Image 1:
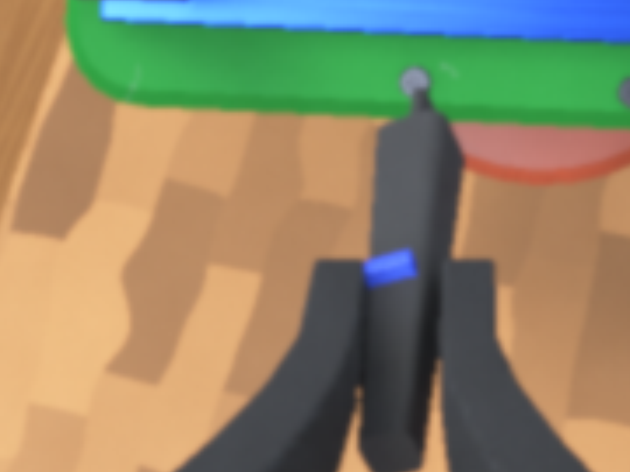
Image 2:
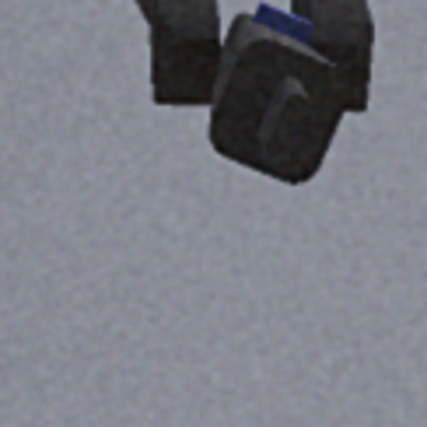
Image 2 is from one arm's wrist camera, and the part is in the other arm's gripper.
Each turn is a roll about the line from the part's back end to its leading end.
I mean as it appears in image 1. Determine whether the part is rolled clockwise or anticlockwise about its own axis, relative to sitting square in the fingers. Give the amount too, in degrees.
Anticlockwise, 20.8°
